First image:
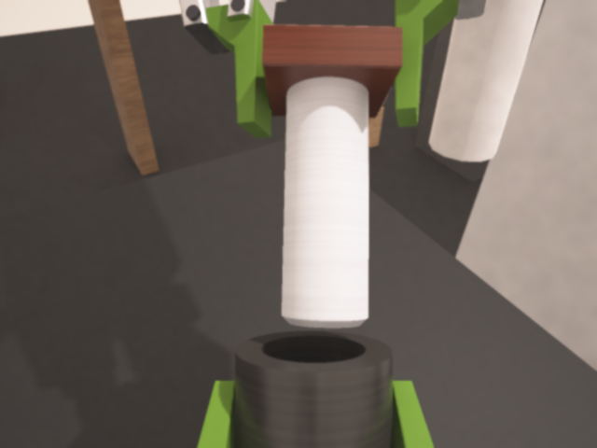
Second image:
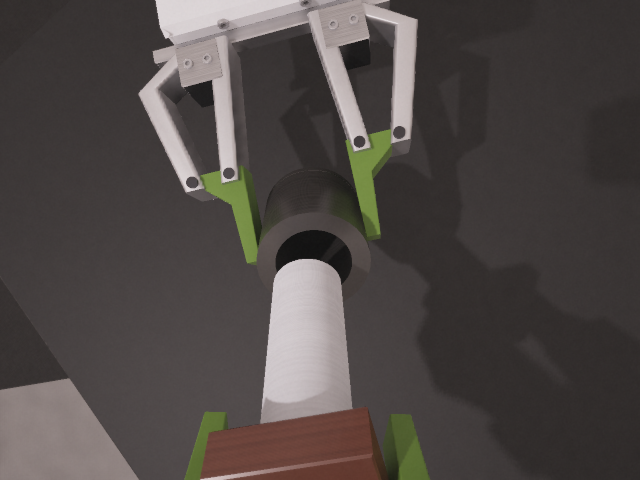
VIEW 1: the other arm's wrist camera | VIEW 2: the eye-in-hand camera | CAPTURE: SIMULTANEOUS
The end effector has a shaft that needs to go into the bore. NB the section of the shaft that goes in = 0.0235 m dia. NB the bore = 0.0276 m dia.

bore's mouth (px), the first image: [313, 347]
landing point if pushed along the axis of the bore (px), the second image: [307, 272]

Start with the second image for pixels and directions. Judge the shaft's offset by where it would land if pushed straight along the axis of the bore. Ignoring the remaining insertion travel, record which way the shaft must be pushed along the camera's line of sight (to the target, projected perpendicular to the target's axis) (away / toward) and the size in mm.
Toward, 3.9 mm

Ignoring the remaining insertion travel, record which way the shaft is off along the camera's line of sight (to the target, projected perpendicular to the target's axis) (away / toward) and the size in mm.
Away, 3.9 mm
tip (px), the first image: [324, 323]
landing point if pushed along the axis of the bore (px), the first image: [324, 344]
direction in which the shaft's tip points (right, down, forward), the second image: [-0.02, -0.58, 0.82]
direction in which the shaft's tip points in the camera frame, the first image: [-0.02, 0.99, -0.12]
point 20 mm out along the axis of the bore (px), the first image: [313, 272]

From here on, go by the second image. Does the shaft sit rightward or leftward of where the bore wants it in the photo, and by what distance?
Leftward, 2.3 mm

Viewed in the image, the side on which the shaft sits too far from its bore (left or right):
Left
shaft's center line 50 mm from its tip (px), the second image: [307, 405]
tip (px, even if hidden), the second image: [307, 281]
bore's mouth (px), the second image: [313, 263]
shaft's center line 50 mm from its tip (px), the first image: [326, 145]
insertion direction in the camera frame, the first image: [0.00, 1.00, -0.03]
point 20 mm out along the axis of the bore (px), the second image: [314, 297]

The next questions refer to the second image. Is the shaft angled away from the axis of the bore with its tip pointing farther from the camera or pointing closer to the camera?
closer

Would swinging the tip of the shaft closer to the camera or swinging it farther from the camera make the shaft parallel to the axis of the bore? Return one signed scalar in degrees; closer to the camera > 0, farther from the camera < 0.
-5

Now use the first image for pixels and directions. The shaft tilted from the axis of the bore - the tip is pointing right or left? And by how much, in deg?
left, 1°

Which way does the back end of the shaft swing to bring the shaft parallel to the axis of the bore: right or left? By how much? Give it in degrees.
left, 1°
